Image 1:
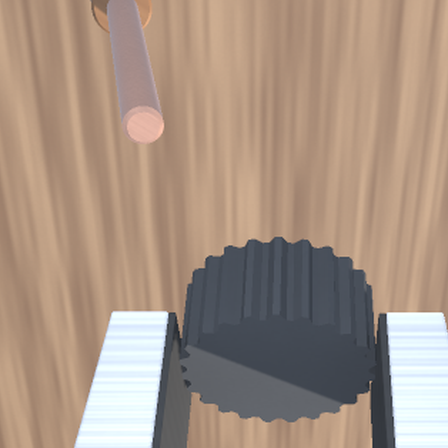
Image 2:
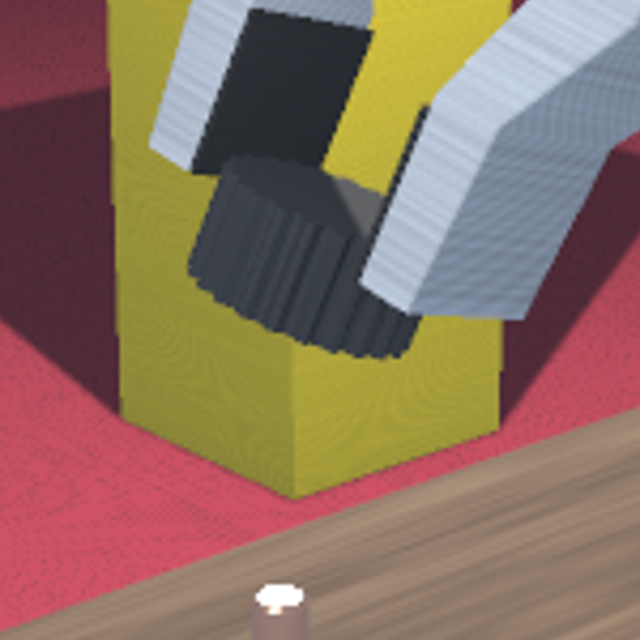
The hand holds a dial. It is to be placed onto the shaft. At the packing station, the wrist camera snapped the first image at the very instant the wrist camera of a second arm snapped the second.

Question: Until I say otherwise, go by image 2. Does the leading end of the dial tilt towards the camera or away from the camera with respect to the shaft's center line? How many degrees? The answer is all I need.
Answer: Towards, 2°
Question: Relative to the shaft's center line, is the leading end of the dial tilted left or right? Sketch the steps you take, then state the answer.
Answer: Leading end at (297, 305)
10 mm back along its center line: (327, 232)
If it were straight, that would be at (297, 227)
The difference has a component of 29.5 px right
At about 8.33 px/mm, that's 29.5 / 8.33 = 3.5 mm
Its rear end leans asin(3.5 / 10) = 20° that way, so its leading end points left
So: Left
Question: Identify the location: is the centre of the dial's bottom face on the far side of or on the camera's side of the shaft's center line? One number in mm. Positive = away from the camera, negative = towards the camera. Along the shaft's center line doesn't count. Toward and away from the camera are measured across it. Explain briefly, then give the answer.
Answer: Image 2: leading end at (297, 305), shaft at (280, 596)
Image 1: leading end at (279, 298), shaft at (143, 127)
Let g be the gap along the axis, d the offset away from image 2's camera, and s the offset to the right in image 2
s ≈ 2.2 mm
In image 2 it looks 35.3 mm out along the axis: 0.9 g + 0.44 d = 35.3
In image 1 it looks 16.1 mm across the axis (right is positive): 0.7 d - 0.71 s = 16.1
Solving: g = 26.9 mm, d = 25.2 mm
So: 25.2
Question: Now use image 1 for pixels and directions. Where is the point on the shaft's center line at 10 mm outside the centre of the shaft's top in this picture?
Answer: (148, 154)
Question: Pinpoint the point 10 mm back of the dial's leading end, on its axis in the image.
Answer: (278, 351)
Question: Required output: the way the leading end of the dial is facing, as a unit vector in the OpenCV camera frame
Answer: [0.00, -0.77, 0.63]
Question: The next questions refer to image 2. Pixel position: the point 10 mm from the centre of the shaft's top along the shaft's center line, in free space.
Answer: (280, 517)
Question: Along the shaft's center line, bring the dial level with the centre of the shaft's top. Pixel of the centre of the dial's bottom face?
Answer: (298, 507)
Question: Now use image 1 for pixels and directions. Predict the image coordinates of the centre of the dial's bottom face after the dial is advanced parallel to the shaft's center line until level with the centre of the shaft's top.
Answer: (250, 212)
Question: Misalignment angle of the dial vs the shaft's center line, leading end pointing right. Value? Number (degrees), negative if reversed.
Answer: 15
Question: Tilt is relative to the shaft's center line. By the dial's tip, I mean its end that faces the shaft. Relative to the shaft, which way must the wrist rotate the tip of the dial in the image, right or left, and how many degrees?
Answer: Left, 15 degrees
